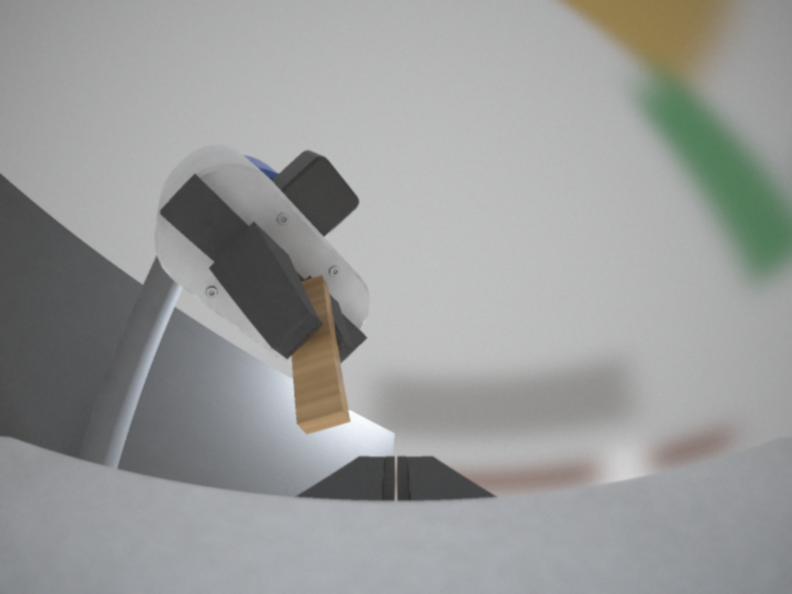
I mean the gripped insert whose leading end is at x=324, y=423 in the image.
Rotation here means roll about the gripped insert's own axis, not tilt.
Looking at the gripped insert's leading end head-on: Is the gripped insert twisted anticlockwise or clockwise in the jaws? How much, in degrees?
Clockwise, 17.3°
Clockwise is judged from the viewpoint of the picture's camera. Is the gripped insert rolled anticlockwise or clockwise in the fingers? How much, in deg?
Clockwise, 17.3°
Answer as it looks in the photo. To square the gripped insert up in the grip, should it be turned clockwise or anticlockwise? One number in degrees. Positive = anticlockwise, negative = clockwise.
+17.3
